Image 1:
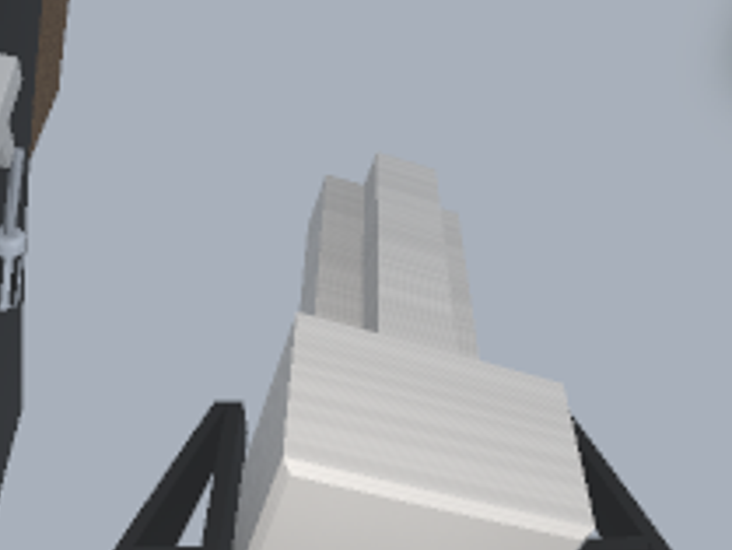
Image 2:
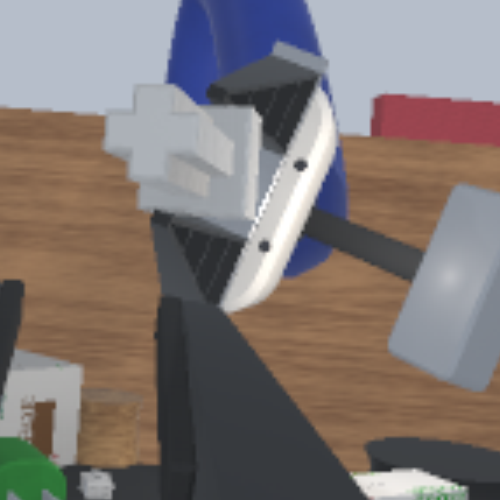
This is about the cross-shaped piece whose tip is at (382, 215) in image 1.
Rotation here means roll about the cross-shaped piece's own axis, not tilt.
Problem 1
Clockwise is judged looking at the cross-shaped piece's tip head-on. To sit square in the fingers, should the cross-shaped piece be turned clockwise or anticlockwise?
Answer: Clockwise
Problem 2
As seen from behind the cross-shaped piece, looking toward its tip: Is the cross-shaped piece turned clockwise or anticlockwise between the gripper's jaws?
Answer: Clockwise
